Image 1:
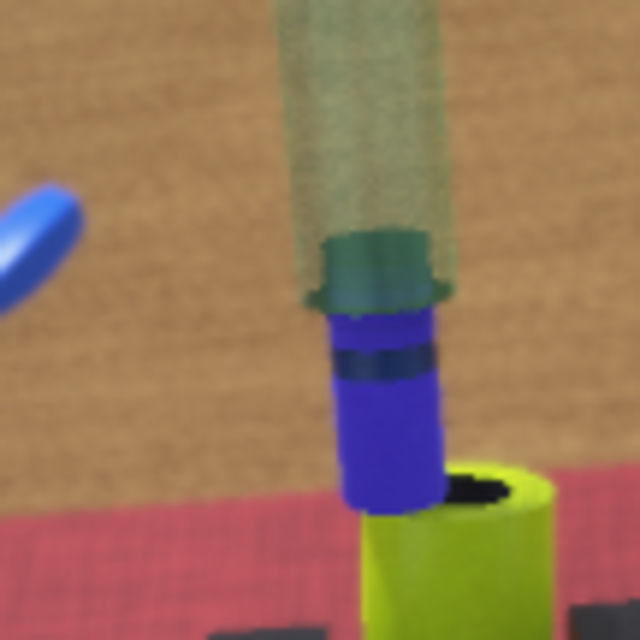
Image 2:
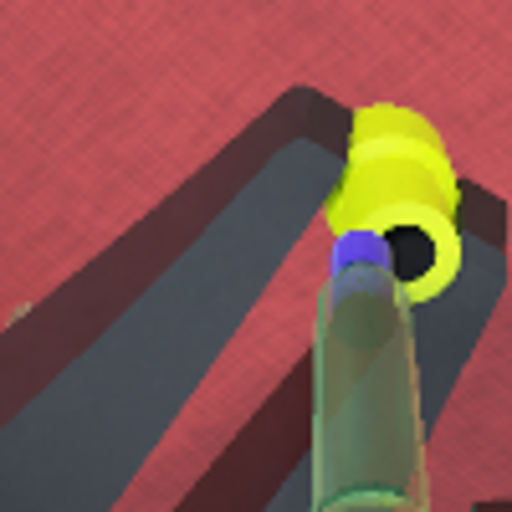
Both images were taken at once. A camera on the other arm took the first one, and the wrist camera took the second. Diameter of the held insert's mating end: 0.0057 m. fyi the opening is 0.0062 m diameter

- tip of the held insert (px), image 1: (395, 498)
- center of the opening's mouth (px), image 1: (457, 490)
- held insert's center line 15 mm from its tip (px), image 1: (373, 224)
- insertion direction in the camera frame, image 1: [0.01, 0.98, 0.18]
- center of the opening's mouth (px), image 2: (404, 254)
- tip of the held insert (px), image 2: (361, 255)
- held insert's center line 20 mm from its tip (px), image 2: (364, 352)
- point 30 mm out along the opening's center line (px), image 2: (442, 409)
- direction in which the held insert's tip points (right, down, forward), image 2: [-0.02, -0.35, 0.94]
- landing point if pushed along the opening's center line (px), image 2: (361, 254)
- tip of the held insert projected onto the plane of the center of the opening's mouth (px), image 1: (395, 504)
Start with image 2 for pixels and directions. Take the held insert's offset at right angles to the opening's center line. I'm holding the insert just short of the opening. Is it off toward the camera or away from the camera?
It's off toward the camera.
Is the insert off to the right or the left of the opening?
It's off to the left.
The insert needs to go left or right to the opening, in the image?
Right
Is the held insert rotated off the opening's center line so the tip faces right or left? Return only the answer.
right
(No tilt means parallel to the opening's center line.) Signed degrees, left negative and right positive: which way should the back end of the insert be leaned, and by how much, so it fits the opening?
+4°
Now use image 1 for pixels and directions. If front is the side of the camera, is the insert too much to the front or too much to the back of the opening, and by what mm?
Too much to the front, 2.3 mm.
